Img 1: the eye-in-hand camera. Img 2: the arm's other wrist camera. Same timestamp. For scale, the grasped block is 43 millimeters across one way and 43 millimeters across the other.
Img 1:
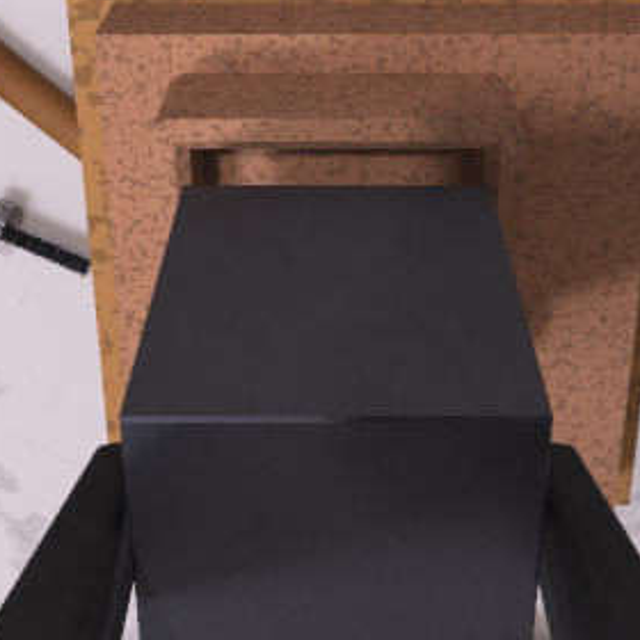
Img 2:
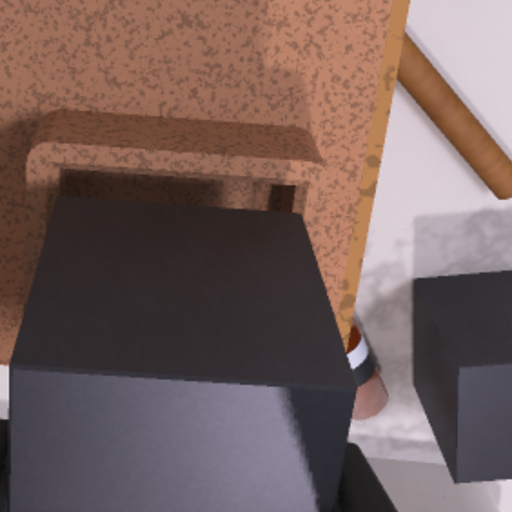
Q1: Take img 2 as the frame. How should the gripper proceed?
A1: It's lined up and straight, so slide it straight in.

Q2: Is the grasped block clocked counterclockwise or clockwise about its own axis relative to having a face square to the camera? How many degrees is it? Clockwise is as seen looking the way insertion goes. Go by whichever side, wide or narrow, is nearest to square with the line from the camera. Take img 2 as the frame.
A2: 5 degrees clockwise
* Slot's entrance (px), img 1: (337, 283)
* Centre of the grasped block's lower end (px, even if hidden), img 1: (336, 313)
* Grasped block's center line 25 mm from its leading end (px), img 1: (336, 425)
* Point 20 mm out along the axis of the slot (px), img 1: (337, 361)
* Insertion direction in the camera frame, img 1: [0.00, -0.37, 0.93]
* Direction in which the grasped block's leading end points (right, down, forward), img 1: [0.00, -0.38, 0.93]
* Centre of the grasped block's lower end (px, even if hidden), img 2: (169, 308)
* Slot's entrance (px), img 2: (168, 285)
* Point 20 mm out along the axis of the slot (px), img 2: (168, 345)
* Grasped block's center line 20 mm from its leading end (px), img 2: (170, 374)
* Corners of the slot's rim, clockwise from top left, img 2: (58, 172), (297, 189), (268, 387), (50, 372)
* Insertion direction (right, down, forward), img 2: [0.00, -0.37, 0.93]
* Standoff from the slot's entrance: 8 mm
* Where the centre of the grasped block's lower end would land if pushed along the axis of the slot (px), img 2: (169, 285)
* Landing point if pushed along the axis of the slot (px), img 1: (336, 283)
